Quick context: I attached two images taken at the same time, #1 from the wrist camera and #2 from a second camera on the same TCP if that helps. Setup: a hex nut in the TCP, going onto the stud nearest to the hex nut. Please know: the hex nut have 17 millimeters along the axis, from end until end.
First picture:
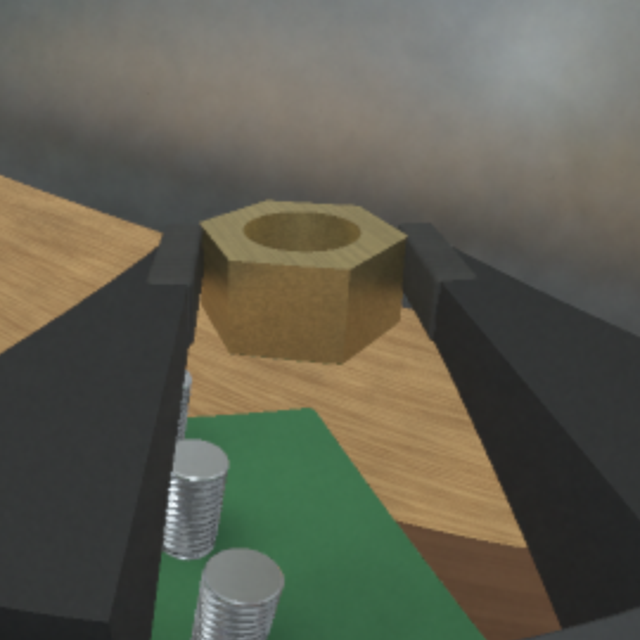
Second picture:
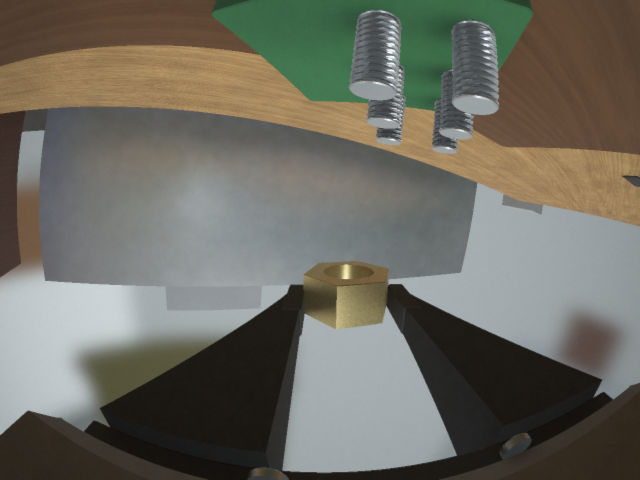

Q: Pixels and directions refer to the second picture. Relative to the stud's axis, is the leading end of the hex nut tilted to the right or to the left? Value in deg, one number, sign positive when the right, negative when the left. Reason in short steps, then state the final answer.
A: Leading end at (348, 271)
10 mm back along its center line: (347, 294)
If it were straight, that would be at (344, 293)
The difference has a component of 3.1 px to the right
At about 2.39 px/mm, that's 3.1 / 2.39 = 1.3 mm
Its back end leans asin(1.3 / 10) = 7° that way, so its leading end points to the left
=> -7
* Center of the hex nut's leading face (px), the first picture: (298, 316)
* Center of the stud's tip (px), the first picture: (244, 574)
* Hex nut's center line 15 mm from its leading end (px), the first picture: (301, 240)
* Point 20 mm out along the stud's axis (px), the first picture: (256, 521)
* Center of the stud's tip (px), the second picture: (372, 92)
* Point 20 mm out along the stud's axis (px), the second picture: (367, 138)
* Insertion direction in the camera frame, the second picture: [0.13, -0.98, -0.18]
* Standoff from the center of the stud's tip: 73.8 mm
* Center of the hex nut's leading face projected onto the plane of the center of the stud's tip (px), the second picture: (372, 92)
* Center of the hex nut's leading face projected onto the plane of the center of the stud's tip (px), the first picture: (244, 575)
